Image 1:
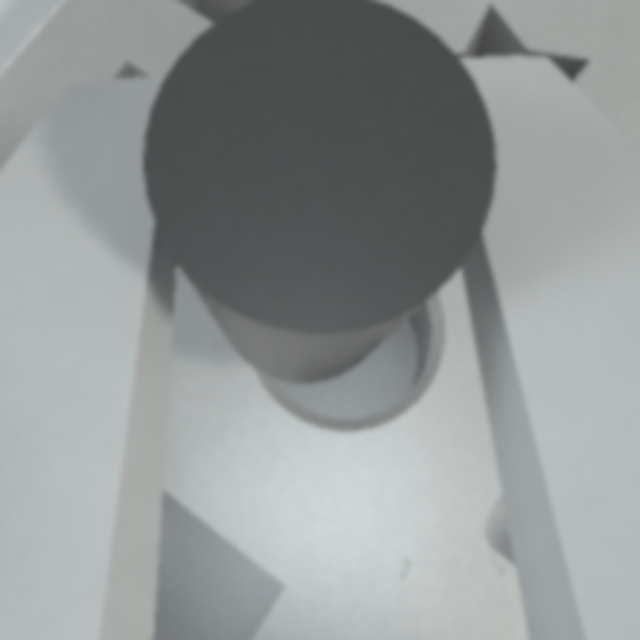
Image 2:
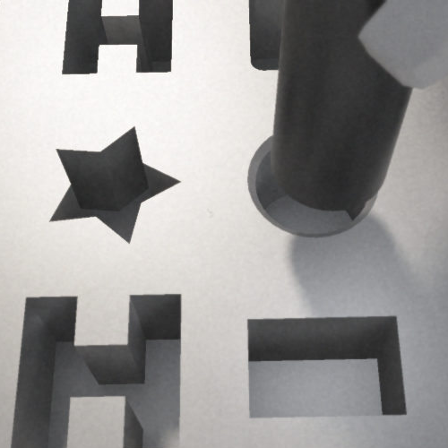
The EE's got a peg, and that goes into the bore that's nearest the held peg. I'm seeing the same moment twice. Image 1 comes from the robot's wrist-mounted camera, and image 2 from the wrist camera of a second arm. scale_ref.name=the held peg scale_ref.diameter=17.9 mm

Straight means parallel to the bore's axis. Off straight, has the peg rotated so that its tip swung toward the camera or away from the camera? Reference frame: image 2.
Toward the camera
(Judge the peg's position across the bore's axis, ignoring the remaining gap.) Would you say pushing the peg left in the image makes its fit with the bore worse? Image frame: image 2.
No
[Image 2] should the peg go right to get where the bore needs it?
no
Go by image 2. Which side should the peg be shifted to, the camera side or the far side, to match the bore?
The far side, 4 mm.
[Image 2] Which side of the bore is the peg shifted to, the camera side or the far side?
The camera side, 4 mm.
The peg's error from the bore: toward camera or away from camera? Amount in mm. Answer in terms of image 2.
Toward camera, 4 mm.
